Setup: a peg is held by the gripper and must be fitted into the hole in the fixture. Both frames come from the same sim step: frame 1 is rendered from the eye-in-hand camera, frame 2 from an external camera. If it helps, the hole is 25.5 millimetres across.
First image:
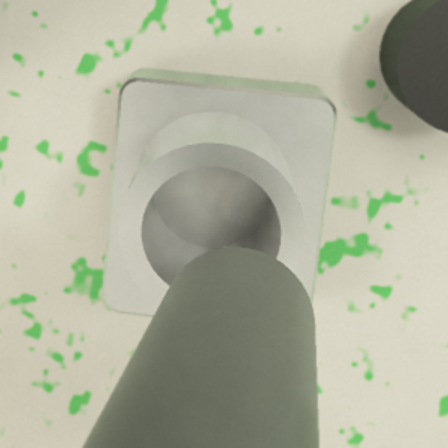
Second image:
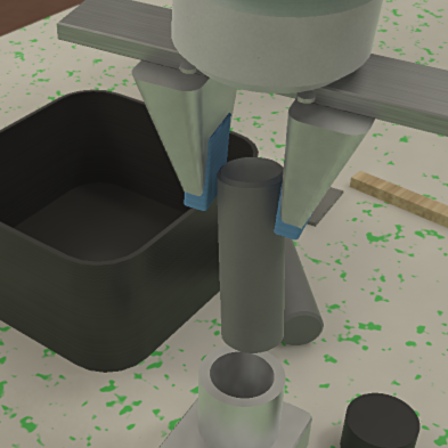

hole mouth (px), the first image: x=210, y=233
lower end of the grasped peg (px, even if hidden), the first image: x=238, y=318
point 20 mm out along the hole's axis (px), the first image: x=209, y=275
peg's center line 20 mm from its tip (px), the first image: x=226, y=371
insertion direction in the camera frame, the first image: [0.10, -0.16, 0.98]
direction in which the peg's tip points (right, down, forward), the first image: [0.20, -0.06, 0.98]
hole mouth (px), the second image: x=241, y=374
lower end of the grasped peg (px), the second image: x=252, y=337
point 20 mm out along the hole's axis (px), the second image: x=244, y=337
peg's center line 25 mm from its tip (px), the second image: x=252, y=280
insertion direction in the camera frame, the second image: [0.05, 0.78, 0.62]
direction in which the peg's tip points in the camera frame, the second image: [0.09, 0.86, 0.51]
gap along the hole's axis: 26.0 mm
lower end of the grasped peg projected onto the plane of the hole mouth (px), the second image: x=248, y=385
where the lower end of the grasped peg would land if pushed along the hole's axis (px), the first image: x=235, y=257
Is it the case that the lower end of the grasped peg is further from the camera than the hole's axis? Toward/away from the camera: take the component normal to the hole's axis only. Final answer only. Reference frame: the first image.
yes
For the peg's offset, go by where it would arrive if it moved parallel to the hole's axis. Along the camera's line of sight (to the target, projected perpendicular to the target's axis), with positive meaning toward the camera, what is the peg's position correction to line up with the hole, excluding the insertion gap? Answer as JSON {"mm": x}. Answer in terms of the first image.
{"mm": 4.4}
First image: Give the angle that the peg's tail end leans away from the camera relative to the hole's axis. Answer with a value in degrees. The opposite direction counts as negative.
-6
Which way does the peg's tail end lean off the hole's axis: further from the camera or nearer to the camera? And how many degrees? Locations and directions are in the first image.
nearer, 6°
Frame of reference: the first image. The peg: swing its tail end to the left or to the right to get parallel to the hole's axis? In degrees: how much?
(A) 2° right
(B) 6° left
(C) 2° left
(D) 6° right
D
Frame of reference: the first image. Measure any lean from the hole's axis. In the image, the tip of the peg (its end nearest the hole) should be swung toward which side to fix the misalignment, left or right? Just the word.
left
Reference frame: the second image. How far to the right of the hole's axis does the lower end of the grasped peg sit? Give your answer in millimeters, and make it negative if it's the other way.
2.9
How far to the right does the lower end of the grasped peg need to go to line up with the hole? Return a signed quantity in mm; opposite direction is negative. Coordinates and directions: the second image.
-2.9
